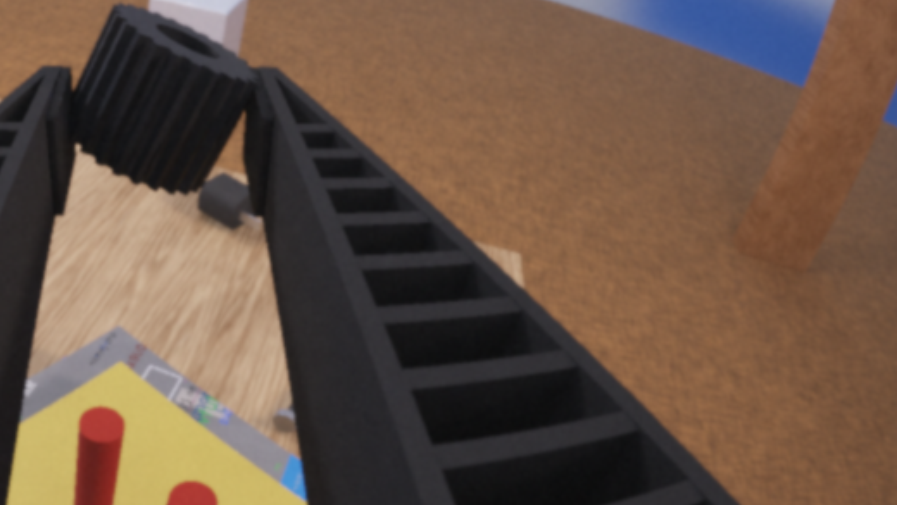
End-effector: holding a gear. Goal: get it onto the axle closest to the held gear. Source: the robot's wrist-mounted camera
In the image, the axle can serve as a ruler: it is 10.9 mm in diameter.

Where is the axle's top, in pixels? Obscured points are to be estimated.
[102, 423]
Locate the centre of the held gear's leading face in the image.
[133, 149]
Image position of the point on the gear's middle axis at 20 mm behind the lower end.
[186, 44]
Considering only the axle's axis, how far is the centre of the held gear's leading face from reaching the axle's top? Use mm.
76 mm
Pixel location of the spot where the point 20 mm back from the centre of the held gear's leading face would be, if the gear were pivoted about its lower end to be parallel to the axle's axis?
[146, 38]
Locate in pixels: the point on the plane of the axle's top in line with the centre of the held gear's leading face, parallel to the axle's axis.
[102, 423]
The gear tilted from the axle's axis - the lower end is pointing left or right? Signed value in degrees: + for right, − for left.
-19
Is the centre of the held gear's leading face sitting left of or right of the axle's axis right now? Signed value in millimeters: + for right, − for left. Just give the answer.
0
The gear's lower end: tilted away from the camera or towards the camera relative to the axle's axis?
Towards
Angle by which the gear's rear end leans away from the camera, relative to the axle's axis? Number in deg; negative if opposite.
8
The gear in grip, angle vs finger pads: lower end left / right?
Left
